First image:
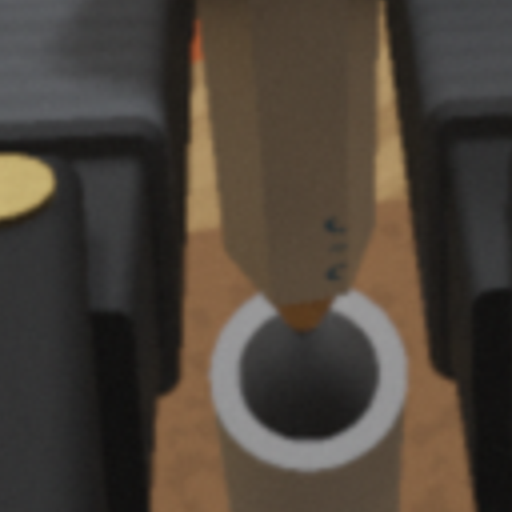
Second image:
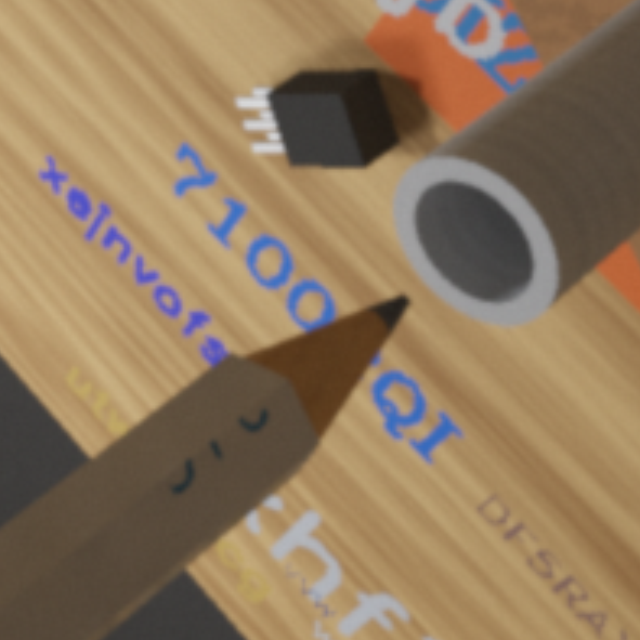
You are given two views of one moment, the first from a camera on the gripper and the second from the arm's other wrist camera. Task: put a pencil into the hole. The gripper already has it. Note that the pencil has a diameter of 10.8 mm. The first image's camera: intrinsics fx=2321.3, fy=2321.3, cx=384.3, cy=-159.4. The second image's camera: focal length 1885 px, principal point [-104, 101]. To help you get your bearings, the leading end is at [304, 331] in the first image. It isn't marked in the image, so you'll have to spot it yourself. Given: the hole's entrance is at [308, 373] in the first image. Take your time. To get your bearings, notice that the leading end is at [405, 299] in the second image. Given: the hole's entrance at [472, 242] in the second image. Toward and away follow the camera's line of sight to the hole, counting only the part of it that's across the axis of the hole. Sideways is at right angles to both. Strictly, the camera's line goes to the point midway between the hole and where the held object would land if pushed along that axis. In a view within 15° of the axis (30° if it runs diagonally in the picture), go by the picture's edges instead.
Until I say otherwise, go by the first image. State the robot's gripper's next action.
It's lined up and straight, so push it straight in.
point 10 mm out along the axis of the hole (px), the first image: [306, 327]
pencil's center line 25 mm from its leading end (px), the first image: [297, 196]
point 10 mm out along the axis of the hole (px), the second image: [398, 301]
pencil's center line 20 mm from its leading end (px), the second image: [243, 430]
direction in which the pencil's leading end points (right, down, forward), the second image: [0.74, -0.43, 0.51]
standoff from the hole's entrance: 9.4 mm
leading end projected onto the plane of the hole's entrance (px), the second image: [474, 244]
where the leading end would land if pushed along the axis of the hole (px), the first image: [306, 374]

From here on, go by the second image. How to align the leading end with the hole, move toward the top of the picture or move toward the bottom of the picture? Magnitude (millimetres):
up, 0.2 mm

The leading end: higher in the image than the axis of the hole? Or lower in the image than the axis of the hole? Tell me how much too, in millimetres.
lower, 0.2 mm
